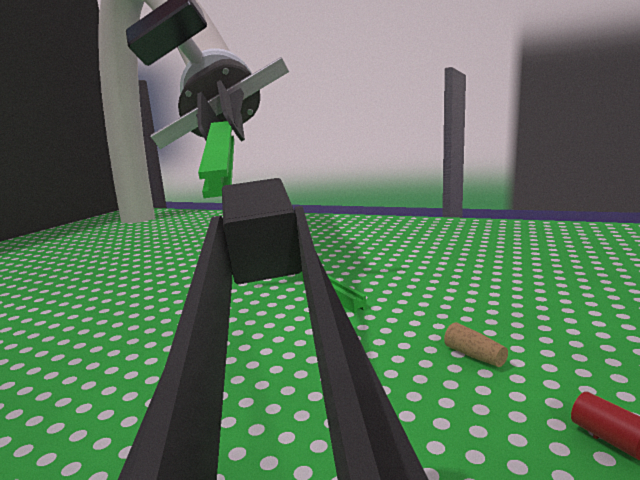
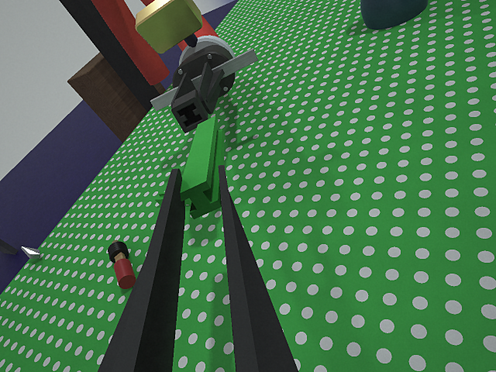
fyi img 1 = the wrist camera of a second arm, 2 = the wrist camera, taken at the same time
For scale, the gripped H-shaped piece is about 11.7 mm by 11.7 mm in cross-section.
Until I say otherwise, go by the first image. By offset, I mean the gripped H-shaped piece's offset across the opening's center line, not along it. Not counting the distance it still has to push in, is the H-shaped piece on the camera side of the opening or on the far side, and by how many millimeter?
On the far side, 4.6 mm.
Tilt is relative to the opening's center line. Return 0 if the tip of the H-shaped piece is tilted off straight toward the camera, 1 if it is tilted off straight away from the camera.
1
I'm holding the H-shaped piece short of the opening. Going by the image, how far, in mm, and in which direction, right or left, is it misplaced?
13.9 mm, left
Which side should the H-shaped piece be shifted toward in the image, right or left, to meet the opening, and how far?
Right, 13.9 mm
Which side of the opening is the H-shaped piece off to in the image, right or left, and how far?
Left, 13.9 mm
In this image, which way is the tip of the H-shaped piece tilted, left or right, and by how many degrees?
Left, 3 degrees
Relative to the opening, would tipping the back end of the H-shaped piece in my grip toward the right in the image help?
No
